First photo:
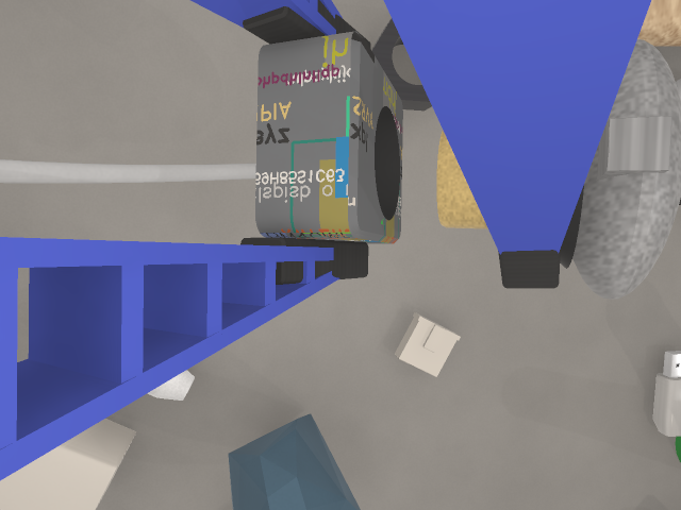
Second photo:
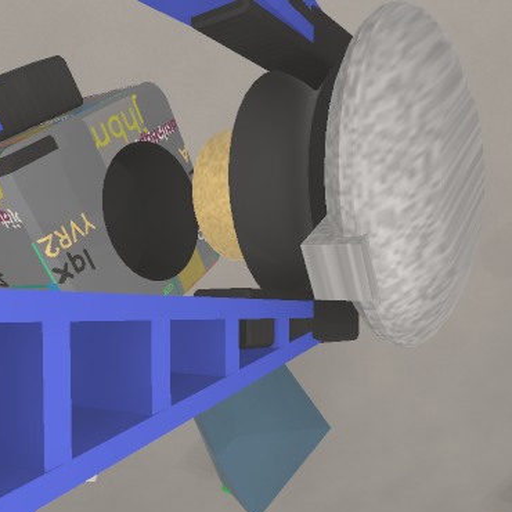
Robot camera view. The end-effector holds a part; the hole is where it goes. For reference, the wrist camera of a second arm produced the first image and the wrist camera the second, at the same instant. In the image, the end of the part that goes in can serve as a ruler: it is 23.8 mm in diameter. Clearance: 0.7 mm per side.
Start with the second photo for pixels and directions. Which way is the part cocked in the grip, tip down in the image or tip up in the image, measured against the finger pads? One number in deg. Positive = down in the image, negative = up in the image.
-2
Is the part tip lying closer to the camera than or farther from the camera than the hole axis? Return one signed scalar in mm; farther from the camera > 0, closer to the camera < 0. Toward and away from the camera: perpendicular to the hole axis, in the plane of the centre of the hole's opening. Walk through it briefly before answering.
The second photo: tip at x=231, y=197, hole at x=155, y=212
The first photo: tip at x=444, y=177, hole at x=388, y=164
Let g be the gap along the axis, d the offset away from the second photo's camera, and s the offset downward in the second photo
s ≈ -1.2 mm
In the second photo it looks 14.0 mm out along the axis: 0.74 g + 0.67 d = 14.0
In the first photo it looks 12.8 mm out along the axis: 0.97 g + 0.19 d - 0.12 s = 12.8
Solving: g = 11.4 mm, d = 8.3 mm
Answer: 8.3
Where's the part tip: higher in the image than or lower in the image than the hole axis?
higher
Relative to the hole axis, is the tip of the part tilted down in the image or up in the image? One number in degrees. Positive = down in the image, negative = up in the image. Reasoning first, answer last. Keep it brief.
Tip at x=231, y=197
30 mm back along its center line: x=383, y=186
If it were straight, that would be at x=383, y=179
The difference has a component of 7.2 px down in the image
At about 6.36 px/mm, that's 7.2 / 6.36 = 1.1 mm
Its back end leans asin(1.1 / 30) = 2° that way, so its tip points up in the image
Answer: -2
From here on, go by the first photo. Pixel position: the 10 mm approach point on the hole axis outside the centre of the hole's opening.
x=433, y=162
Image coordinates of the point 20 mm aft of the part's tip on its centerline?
x=536, y=176
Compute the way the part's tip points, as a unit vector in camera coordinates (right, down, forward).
[-0.94, -0.05, 0.34]
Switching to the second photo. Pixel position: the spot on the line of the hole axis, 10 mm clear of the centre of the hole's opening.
x=198, y=207
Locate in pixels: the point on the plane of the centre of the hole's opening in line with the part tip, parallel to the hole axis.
x=183, y=202
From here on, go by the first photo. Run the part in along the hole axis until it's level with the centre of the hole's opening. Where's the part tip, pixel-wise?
x=396, y=179
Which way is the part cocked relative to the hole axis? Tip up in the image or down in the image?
up
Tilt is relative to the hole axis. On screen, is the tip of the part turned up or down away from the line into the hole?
up
